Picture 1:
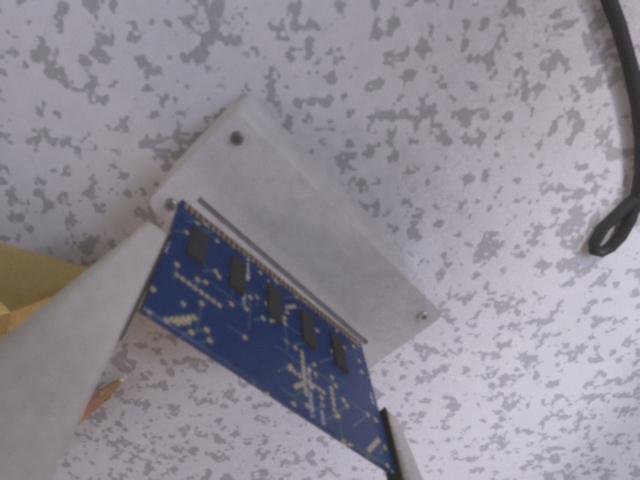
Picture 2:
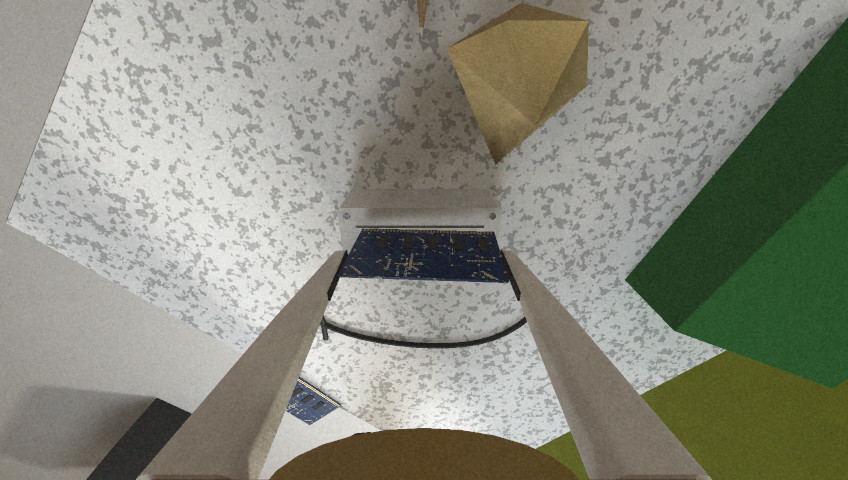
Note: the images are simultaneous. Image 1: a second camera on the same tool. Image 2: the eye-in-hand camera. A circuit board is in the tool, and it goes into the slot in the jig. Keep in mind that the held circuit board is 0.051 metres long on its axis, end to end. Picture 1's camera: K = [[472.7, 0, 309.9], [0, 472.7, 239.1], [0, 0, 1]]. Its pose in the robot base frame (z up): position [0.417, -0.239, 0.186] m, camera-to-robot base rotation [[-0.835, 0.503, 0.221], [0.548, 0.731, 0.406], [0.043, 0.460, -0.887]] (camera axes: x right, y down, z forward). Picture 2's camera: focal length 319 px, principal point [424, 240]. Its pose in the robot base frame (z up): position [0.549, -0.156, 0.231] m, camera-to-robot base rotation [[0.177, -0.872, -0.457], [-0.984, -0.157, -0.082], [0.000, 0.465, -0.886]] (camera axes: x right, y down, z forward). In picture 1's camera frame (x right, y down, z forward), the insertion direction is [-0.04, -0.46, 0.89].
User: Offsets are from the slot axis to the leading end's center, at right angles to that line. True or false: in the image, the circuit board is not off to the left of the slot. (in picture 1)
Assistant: False
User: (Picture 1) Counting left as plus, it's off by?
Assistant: 3.4 mm
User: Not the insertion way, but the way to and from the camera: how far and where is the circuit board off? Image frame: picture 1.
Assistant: 3.2 mm too close to the camera
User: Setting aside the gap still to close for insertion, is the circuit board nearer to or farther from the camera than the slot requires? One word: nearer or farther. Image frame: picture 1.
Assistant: nearer
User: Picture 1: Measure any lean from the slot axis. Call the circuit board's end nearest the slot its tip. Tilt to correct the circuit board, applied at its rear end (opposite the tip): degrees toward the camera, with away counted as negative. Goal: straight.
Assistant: 2°
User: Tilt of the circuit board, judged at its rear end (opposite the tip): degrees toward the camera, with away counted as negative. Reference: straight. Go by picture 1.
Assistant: -2°
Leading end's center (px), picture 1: [279, 279]
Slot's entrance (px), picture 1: [290, 277]
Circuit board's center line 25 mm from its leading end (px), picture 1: [282, 330]
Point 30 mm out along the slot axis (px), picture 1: [290, 334]
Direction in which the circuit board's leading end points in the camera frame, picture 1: [-0.09, -0.49, 0.87]
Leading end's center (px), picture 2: [427, 231]
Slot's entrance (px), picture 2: [419, 226]
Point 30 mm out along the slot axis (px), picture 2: [419, 250]
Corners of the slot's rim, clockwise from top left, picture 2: [357, 225], [482, 225], [481, 228], [358, 228]
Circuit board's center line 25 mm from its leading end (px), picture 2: [425, 251]
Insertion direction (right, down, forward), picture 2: [0.00, -0.46, 0.89]
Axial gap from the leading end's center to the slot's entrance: 6.4 mm
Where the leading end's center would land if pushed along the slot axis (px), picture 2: [427, 226]
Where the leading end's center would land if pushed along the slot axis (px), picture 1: [279, 269]
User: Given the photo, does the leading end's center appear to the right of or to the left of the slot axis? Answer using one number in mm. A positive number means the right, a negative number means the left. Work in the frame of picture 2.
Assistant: 4.7
